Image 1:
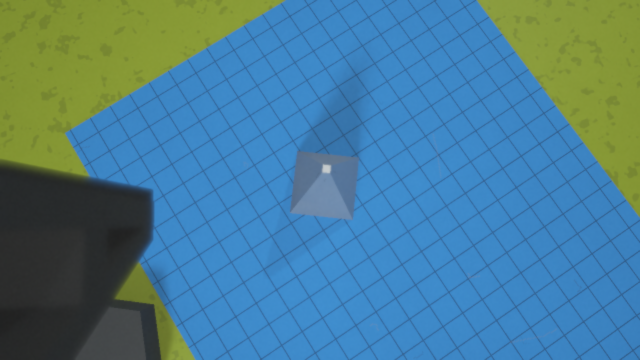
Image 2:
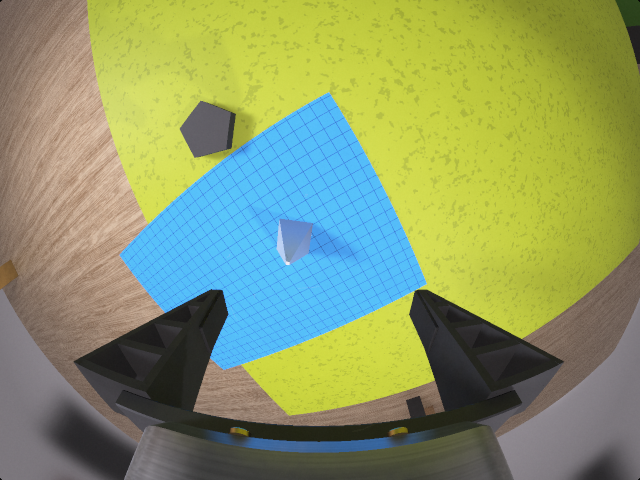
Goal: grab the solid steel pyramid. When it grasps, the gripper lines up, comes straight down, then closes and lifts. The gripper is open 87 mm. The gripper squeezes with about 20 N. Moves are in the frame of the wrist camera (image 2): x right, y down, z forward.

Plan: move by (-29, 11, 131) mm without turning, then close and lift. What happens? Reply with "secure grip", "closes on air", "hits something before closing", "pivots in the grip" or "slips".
closes on air

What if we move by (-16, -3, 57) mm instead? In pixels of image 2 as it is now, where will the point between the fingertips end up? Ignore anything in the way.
(294, 278)

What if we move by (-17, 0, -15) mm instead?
(274, 314)

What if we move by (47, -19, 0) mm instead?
(420, 261)

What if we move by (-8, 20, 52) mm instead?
(307, 313)

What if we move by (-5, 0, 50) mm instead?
(310, 285)

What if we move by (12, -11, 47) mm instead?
(338, 268)

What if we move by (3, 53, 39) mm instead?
(323, 367)

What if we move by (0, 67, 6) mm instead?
(319, 413)
